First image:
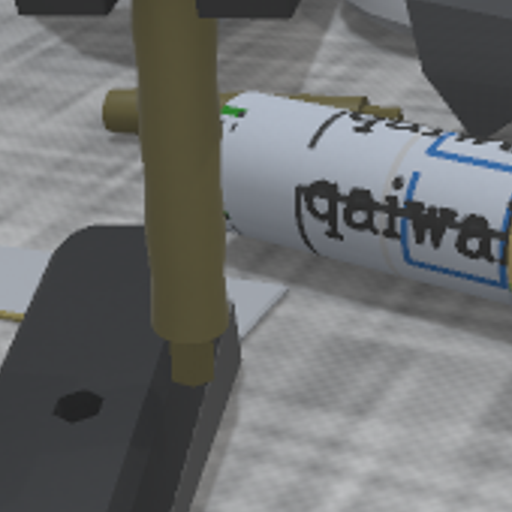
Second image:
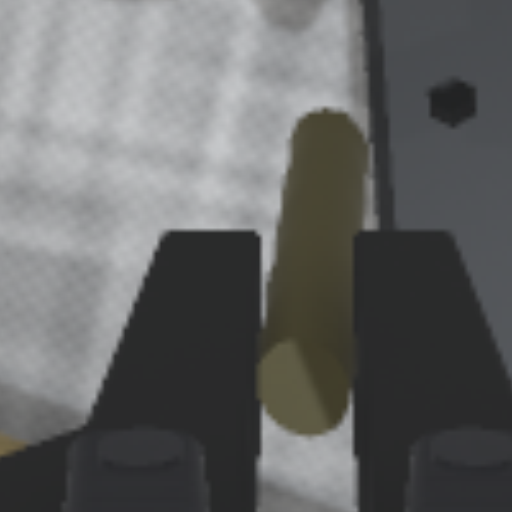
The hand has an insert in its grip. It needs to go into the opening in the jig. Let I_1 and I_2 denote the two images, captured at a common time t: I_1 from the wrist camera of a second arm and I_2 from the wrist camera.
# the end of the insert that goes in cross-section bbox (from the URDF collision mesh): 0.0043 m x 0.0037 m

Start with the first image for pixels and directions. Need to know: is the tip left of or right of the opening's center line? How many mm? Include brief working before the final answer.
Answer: Tip at (193, 375), opening at (78, 406)
Gap along the axis ≈ 3.2 mm
Pushed straight in, it lands at (198, 402)
Its miss has a component of 118.0 px right
Scale that way ≈ 11.12 px/mm
Offset = 118.0 / 11.12 = 10.6 mm
Answer: right, 10.6 mm

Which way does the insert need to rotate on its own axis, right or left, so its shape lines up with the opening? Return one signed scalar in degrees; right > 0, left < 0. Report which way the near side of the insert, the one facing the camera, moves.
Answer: -13

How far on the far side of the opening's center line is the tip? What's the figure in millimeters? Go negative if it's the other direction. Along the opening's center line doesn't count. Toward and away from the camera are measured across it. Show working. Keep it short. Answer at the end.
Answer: The first image: tip at (193, 375), opening at (78, 406)
The second image: tip at (332, 127), opening at (452, 102)
Let g be the gap along the axis, d the offset away from the first image's camera, and s the offset to the right in the first image
s ≈ 10.6 mm
In the first image it looks 0.4 mm out along the axis: 0.8 g + 0.6 d - 0.03 s = 0.4
In the second image it looks -0.6 mm out along the axis: 0.26 g + 0.95 d + 0.14 s = -0.6
Solving: g = 3.2 mm, d = -3.1 mm
Answer: -3.1

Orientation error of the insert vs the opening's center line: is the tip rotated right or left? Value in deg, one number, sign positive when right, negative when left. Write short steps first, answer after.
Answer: Tip at (193, 375)
30 mm back along its center line: (175, 46)
If it were straight, that would be at (140, 66)
The difference has a component of 40.8 px right
At about 12.89 px/mm, that's 40.8 / 12.89 = 3.2 mm
Its tail end leans asin(3.2 / 30) = 6° that way, so its tip points left
Answer: -6

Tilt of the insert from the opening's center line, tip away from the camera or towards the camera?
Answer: towards

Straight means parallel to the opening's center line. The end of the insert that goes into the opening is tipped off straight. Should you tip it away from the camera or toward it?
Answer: away

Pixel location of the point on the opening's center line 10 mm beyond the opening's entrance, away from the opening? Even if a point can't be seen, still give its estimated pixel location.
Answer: (57, 316)

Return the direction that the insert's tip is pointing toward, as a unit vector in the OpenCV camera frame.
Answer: [0.00, 0.84, 0.54]

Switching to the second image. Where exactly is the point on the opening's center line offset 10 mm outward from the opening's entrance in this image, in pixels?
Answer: (460, 131)

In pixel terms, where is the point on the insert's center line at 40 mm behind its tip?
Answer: (307, 350)

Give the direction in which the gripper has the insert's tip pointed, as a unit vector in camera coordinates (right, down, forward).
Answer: [0.06, -0.34, 0.94]

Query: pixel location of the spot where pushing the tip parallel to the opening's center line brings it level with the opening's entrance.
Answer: (332, 118)

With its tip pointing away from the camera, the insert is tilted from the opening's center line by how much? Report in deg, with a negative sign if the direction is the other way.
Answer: -7

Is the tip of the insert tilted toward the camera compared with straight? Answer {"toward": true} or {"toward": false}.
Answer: {"toward": true}
